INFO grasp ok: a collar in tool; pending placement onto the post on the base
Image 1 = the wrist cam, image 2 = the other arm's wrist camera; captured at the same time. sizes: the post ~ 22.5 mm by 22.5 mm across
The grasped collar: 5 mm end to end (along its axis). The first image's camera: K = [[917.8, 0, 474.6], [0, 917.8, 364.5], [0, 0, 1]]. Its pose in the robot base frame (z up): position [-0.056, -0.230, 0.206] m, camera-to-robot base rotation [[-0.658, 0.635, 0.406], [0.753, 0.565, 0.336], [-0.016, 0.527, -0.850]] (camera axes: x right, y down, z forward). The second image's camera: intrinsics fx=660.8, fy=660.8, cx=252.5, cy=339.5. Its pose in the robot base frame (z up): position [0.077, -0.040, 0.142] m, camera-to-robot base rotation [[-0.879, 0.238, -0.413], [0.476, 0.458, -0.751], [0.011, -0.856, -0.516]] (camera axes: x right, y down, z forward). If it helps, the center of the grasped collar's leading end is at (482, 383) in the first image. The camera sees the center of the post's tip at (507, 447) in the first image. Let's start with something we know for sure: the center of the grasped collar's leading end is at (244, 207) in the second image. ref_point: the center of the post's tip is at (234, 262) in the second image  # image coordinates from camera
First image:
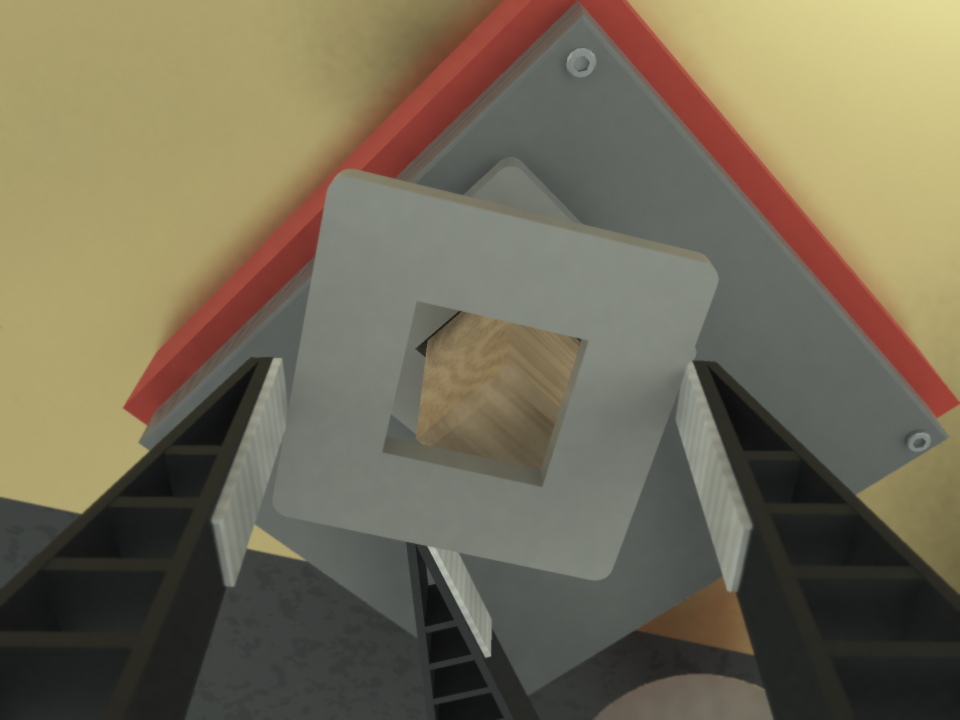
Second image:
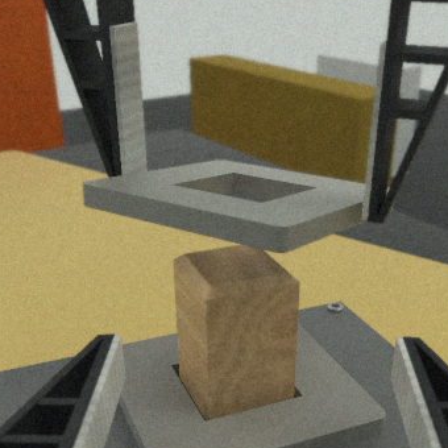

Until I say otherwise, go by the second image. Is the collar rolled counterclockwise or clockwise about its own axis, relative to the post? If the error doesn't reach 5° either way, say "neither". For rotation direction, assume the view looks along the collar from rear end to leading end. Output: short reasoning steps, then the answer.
Across its leading end, its midline runs from (158, 189) to (347, 229)
Matched to the post, that would run from (205, 185) to (297, 238)
So it's rolled about 32° counterclockwise
Final answer: counterclockwise

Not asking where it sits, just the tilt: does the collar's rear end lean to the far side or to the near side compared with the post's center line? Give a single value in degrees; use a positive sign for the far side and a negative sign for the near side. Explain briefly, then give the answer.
If it were straight, the collar would be seen about 70° from end-on
It's seen about 77° from end-on
Its rear end leans 77 - 70 = 7° to the far side, so its leading end points to the near side
Final answer: 7

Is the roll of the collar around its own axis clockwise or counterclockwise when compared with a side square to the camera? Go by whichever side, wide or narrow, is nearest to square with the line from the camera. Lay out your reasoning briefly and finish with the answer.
Across its leading end, its midline runs from (158, 189) to (347, 229)
Square to the camera, that would run from (130, 201) to (358, 214)
So it's rolled about 34° clockwise
Final answer: clockwise

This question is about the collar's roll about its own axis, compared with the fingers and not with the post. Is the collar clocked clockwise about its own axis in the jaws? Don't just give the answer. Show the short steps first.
Across its leading end, its midline runs from (158, 189) to (347, 229)
Square in the fingers, that would run from (143, 193) to (356, 223)
So it's rolled about 13° clockwise
Final answer: yes

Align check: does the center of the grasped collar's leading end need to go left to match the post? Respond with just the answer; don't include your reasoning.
yes

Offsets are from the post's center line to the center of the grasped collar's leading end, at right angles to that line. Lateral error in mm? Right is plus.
2.5 mm

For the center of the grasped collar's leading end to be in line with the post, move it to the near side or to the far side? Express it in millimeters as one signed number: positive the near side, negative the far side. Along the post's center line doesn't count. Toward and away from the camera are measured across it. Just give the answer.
17.9

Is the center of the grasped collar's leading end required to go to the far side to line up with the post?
no

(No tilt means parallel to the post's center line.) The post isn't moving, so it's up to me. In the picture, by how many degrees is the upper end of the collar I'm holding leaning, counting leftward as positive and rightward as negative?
-3°
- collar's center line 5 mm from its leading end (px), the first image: (482, 397)
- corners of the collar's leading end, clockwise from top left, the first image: (336, 164), (715, 255), (603, 564), (276, 495)
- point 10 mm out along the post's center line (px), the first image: (507, 484)
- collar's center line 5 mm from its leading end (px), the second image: (246, 187)
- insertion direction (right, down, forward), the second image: [-0.01, 0.86, 0.52]
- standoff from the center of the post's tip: 6.7 mm
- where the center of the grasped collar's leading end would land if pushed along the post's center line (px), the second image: (244, 233)
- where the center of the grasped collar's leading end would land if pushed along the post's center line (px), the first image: (483, 360)

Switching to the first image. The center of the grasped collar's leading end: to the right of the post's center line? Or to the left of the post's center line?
left
